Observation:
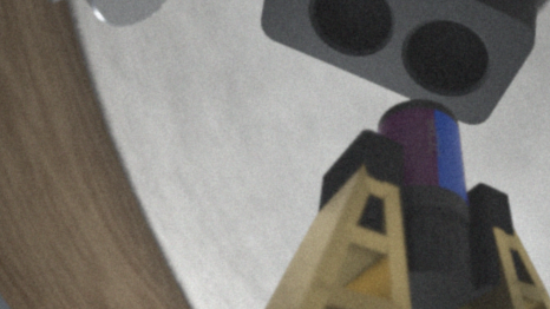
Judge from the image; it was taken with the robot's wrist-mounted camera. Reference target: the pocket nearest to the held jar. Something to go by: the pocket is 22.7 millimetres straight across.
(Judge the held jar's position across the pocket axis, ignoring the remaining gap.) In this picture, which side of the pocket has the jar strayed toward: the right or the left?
It has strayed toward the left.

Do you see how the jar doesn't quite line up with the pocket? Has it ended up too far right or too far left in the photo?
It's ended up too far left.

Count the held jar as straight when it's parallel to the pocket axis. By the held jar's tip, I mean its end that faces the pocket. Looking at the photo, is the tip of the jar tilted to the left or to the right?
To the left.

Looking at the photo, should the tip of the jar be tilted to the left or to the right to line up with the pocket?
To the right.

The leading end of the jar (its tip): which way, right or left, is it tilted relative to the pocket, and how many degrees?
Left, 15°

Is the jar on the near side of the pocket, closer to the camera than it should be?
No

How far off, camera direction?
8.0 mm too far from the camera.
